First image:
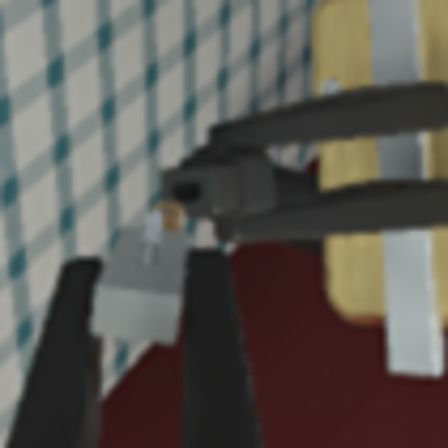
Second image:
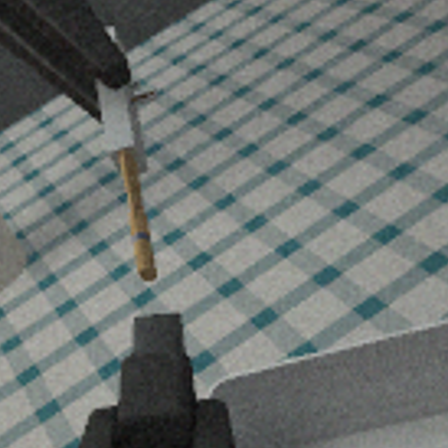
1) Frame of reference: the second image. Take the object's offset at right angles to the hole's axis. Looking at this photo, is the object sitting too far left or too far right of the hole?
It's sitting too far left.

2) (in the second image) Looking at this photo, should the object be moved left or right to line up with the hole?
It should be moved right.

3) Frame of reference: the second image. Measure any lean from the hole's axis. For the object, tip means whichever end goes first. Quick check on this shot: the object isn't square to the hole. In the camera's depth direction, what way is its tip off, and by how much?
Away from the camera, 20°

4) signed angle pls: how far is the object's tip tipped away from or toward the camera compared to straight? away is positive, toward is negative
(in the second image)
+20°

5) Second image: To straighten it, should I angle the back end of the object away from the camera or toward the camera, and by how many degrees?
Away from the camera, 20 degrees

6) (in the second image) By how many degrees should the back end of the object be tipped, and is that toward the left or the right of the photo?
10°, toward the right.

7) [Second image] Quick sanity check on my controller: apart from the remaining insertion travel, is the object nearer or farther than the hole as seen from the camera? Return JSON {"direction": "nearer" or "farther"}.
{"direction": "nearer"}

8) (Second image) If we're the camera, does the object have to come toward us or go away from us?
away from us

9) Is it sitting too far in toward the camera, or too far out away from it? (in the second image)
Too far in toward the camera
